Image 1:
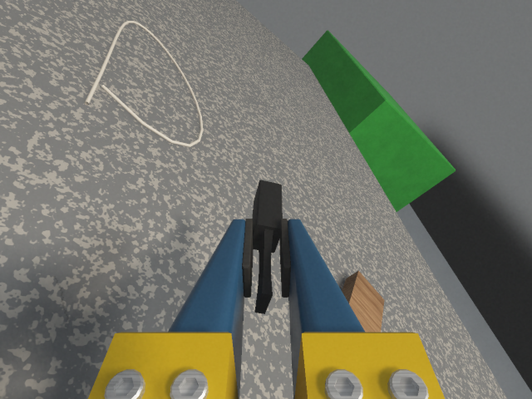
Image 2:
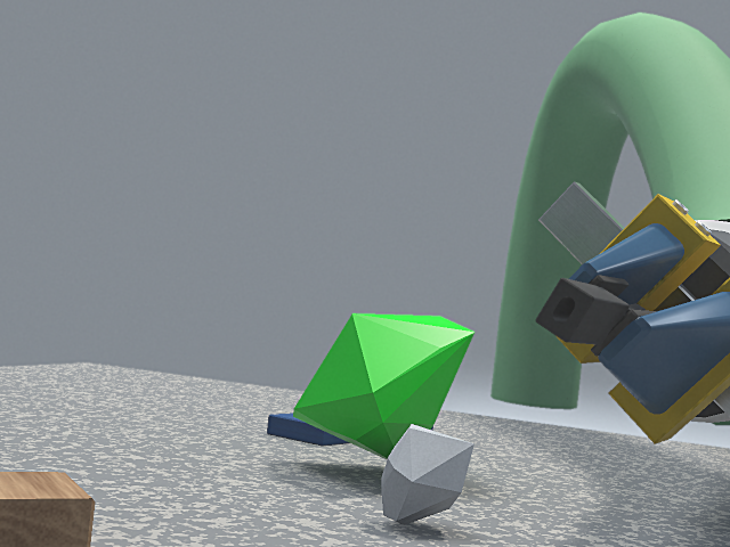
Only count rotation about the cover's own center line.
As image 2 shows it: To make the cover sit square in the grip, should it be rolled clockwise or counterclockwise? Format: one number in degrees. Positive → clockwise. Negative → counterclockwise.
+13.7
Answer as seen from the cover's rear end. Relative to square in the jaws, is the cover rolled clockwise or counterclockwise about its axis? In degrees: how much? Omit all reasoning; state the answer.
clockwise, 13.7°
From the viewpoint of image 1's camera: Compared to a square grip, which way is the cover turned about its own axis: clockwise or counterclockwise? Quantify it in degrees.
clockwise, 13.7°
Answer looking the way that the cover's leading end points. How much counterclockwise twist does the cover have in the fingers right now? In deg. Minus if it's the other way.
-13.7
